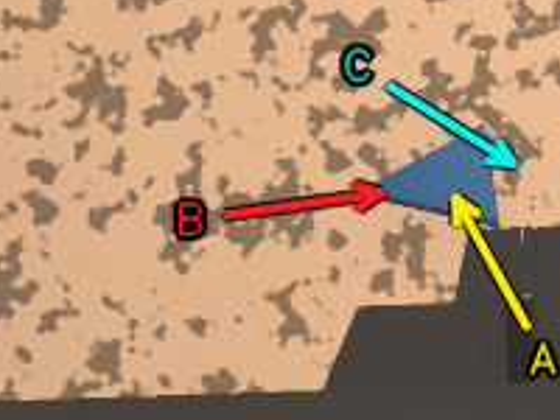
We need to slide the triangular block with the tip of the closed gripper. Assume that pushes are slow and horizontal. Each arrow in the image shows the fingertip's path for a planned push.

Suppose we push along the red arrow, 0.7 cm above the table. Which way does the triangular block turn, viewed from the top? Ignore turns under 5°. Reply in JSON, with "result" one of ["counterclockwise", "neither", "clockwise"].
{"result": "neither"}

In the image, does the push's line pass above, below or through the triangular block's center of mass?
Through it

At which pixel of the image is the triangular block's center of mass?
(450, 182)

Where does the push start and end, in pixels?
From (227, 215) to (380, 193)
